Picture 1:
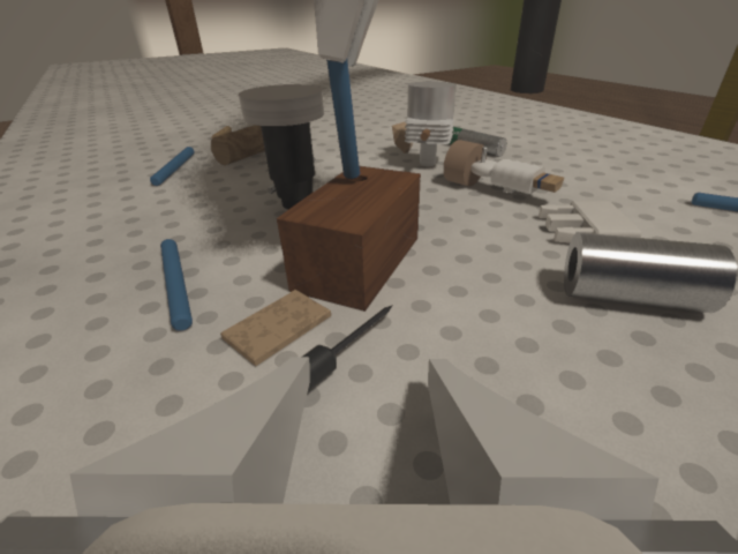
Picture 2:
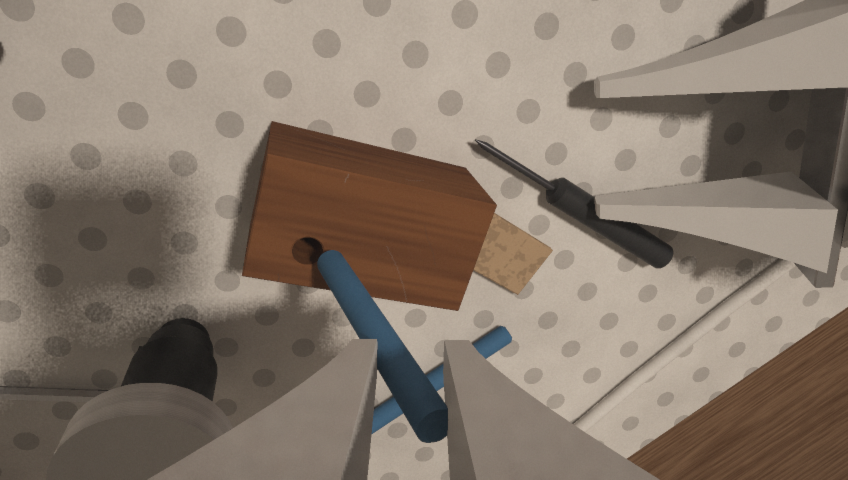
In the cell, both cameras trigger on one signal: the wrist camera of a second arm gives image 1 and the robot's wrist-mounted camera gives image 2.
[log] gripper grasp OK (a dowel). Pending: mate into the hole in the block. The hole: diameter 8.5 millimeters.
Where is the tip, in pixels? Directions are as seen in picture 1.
(352,176)

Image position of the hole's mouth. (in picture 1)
(358,177)

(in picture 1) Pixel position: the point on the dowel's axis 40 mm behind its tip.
(340,83)

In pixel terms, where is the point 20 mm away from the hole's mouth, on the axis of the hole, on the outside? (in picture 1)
(356,133)

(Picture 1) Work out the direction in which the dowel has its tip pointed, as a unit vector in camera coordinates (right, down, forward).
[0.07, 0.67, 0.74]

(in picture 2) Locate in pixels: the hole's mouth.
(307,251)

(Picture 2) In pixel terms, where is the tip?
(329,260)

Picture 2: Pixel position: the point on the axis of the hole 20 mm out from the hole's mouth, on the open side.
(309,287)

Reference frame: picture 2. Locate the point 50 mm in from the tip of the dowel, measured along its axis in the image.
(398,367)

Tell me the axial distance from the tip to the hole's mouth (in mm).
2.9 mm

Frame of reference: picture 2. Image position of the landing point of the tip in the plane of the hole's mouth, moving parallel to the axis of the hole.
(328,255)

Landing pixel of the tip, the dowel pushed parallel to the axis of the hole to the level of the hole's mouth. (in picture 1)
(352,182)

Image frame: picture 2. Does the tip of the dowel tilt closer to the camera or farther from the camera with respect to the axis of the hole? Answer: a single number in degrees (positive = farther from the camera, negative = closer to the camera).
-1

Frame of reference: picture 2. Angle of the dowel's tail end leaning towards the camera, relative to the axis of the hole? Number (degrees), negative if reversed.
-1

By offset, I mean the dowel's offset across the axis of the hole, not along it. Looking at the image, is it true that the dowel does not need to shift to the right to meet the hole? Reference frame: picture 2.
Yes

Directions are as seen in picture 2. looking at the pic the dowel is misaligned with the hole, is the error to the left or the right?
to the right

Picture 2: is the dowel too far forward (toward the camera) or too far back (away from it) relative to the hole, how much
too far back, 1.8 mm

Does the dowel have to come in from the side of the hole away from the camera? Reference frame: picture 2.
Yes

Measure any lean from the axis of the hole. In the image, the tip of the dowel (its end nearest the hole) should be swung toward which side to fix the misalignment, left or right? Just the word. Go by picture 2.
right

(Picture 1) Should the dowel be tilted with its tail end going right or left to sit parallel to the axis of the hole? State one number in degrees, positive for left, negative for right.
-4

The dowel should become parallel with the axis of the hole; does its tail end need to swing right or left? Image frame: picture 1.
Right
